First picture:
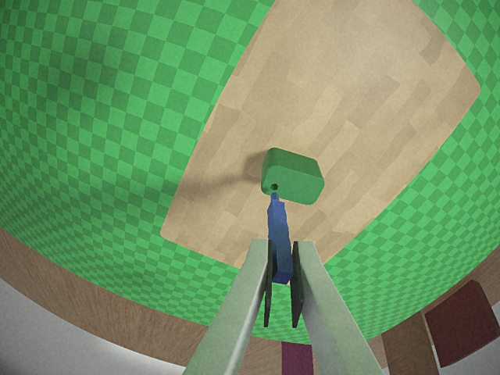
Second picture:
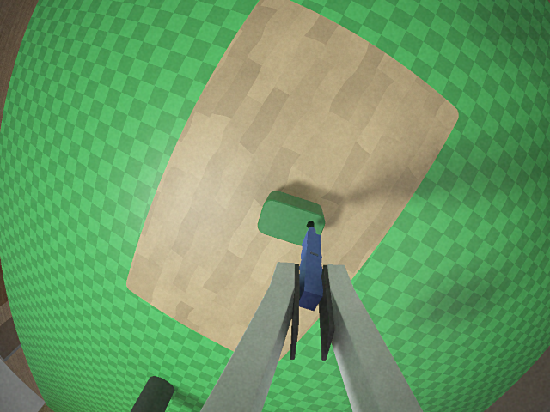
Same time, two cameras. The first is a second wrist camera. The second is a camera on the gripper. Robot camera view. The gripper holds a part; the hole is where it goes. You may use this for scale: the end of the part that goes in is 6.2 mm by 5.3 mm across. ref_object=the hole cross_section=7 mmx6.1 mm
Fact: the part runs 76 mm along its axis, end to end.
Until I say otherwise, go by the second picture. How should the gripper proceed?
Swing the part's tail end 2° to the right and 4° nearer to the camera, pivoting on its tip. Then slide it straight in.
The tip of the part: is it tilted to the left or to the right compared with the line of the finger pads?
Right
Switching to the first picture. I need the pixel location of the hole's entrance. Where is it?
[274, 187]
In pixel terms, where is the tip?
[274, 195]
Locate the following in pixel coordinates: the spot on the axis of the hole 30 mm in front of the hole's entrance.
[275, 212]
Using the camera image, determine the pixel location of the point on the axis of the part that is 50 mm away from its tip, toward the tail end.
[279, 242]
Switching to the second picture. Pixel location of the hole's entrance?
[310, 225]
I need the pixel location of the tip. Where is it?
[311, 230]
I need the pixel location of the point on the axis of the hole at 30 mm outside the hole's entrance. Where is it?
[312, 241]
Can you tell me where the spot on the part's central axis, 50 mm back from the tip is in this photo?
[310, 269]
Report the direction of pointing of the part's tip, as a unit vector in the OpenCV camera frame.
[0.11, -0.34, 0.93]
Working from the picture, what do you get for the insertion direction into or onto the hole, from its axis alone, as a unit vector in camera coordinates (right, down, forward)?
[0.08, -0.27, 0.96]
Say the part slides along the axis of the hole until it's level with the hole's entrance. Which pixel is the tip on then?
[311, 225]
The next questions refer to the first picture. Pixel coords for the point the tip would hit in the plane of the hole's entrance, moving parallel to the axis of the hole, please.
[274, 186]
